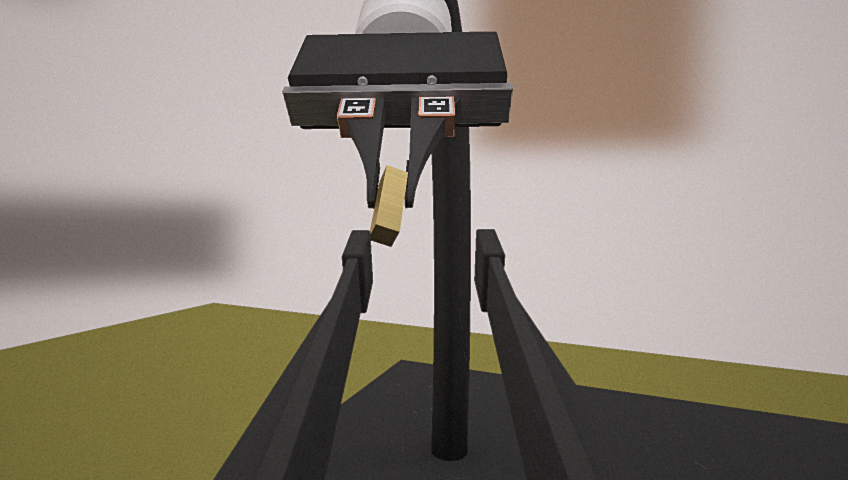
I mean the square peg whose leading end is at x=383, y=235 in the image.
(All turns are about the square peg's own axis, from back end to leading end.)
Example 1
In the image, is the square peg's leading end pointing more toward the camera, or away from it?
toward
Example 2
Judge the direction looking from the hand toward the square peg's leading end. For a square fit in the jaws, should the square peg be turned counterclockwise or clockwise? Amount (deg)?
24° clockwise
